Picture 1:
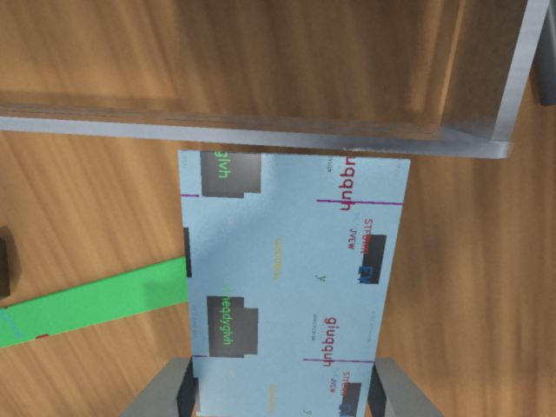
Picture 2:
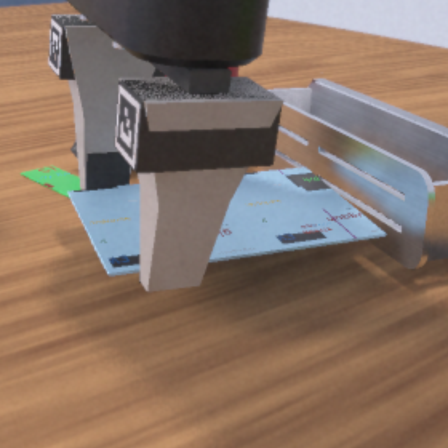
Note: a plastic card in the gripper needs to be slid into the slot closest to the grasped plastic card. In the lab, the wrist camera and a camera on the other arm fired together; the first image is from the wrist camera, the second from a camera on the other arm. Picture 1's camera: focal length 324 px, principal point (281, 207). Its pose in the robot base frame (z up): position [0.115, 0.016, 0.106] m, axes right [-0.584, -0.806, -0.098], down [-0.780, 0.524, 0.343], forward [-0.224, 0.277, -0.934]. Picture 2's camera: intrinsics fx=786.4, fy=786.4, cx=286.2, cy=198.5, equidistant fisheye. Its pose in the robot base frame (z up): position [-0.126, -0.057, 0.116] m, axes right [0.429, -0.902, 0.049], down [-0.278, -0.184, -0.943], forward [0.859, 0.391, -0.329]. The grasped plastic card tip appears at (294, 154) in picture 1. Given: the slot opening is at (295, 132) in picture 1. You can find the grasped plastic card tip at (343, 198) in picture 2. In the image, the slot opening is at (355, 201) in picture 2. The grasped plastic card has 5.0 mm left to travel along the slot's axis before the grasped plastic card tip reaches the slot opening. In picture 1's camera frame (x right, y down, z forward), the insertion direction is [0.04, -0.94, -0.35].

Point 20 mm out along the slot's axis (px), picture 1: (291, 212)
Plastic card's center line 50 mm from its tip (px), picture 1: (285, 327)
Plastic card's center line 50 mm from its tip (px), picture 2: (201, 215)
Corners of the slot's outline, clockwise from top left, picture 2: (318, 176), (398, 226), (398, 230), (318, 179)
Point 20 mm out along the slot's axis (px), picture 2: (302, 207)
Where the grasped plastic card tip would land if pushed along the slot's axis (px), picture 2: (355, 197)
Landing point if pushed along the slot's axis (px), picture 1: (295, 132)
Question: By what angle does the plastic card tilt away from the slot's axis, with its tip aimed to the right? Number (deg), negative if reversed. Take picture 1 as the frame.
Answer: 0
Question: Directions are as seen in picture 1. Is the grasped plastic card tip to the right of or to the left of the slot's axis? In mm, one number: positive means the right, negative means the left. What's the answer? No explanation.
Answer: 0
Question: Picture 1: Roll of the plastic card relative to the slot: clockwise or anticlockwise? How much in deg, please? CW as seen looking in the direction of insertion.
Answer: Clockwise, 6 degrees
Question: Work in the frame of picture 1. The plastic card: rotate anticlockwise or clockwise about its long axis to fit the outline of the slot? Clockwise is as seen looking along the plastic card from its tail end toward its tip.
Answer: Anticlockwise
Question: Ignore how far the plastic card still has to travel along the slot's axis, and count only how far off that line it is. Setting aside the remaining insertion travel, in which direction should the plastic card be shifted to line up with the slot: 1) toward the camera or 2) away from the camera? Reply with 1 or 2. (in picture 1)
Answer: 2
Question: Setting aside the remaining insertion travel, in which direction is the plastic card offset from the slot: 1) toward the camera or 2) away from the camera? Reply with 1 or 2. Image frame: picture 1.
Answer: 1
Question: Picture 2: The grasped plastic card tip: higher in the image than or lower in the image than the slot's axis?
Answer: Higher
